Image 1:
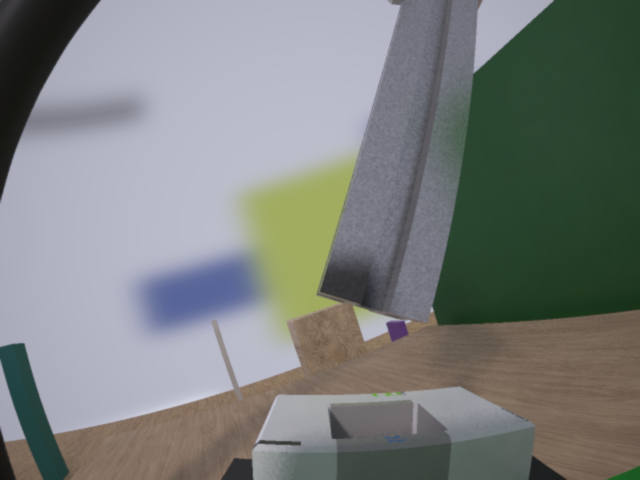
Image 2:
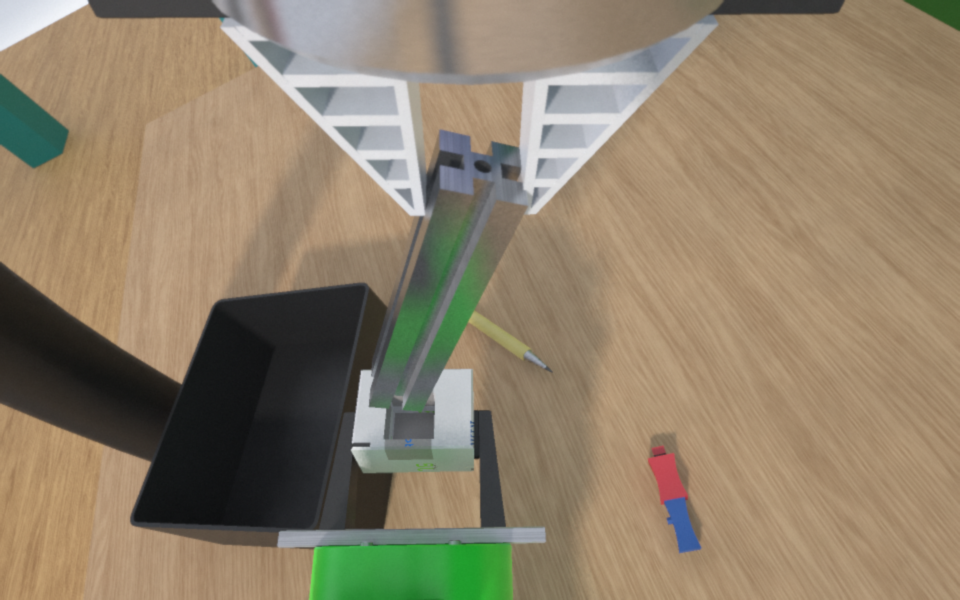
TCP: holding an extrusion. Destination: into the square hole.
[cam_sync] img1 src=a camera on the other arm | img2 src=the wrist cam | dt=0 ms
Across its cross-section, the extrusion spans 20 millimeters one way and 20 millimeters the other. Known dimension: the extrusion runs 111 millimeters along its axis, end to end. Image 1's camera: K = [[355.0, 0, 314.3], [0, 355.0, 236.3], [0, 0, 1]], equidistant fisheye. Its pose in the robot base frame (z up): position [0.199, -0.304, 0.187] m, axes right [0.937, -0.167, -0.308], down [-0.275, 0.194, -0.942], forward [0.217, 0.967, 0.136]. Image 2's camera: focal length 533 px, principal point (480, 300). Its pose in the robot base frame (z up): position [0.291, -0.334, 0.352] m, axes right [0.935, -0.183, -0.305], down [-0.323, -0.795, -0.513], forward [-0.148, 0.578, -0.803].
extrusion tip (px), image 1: (365, 308)
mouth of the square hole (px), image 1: (381, 418)
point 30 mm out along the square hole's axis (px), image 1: (381, 268)
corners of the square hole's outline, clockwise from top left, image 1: (327, 406), (417, 402), (448, 430), (331, 439)
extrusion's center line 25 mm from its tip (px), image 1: (396, 194)
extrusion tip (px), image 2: (396, 385)
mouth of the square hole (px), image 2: (410, 415)
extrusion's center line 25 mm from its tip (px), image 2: (409, 353)
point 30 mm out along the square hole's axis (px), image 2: (401, 382)
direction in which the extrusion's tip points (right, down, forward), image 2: [-0.30, 0.57, 0.77]
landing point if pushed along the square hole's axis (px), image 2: (403, 409)
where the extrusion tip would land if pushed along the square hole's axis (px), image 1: (364, 415)
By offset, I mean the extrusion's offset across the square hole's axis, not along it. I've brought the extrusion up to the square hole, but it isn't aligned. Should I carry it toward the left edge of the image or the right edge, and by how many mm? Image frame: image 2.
The right edge, 2 mm
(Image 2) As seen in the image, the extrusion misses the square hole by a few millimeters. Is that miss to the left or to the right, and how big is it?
To the left, 2 mm
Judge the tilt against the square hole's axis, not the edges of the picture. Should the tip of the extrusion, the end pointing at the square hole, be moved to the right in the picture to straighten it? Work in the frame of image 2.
Yes
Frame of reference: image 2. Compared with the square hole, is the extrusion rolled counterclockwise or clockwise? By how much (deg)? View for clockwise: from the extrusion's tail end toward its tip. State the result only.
2° counterclockwise
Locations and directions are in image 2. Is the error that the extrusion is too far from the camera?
Yes
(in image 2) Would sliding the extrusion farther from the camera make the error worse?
Yes
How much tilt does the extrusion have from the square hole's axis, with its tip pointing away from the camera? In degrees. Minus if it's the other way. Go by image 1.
-3
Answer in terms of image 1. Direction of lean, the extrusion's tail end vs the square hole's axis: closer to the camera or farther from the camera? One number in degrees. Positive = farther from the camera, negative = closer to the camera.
3
